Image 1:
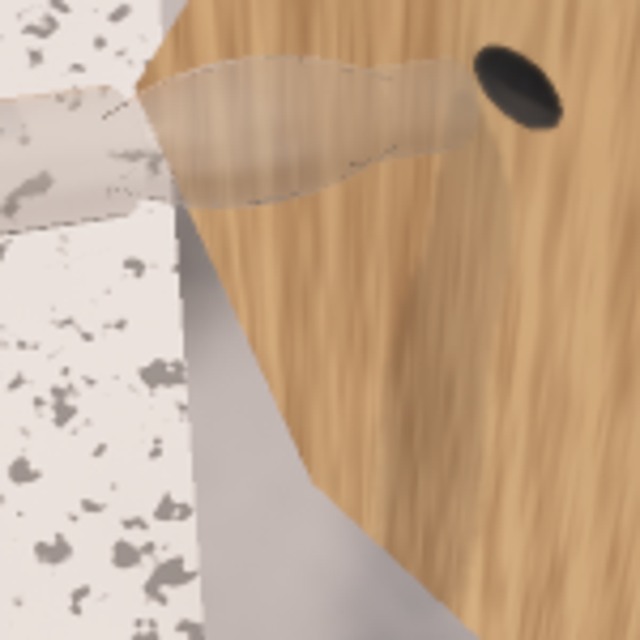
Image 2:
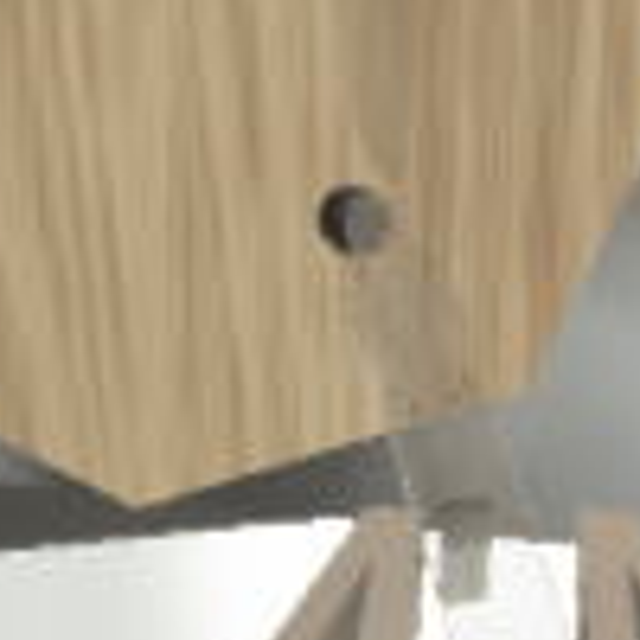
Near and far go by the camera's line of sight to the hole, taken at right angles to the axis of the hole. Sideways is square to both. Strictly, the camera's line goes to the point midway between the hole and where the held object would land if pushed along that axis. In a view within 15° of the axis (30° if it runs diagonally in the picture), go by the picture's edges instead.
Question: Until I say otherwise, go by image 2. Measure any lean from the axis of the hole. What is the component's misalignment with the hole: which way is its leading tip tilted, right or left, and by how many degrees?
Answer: Left, 25 degrees
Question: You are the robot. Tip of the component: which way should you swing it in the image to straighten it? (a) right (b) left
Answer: a
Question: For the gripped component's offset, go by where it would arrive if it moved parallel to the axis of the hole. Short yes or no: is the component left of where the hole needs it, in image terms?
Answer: No
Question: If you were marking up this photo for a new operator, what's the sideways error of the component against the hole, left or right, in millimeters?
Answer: Right, 3.1 mm
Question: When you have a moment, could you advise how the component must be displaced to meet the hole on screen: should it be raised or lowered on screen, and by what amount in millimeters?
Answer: Lowered, 1.1 mm
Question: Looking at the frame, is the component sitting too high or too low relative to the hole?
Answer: Too high
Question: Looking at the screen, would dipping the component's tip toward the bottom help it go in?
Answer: Yes
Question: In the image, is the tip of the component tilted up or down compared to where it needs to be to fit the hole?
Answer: up
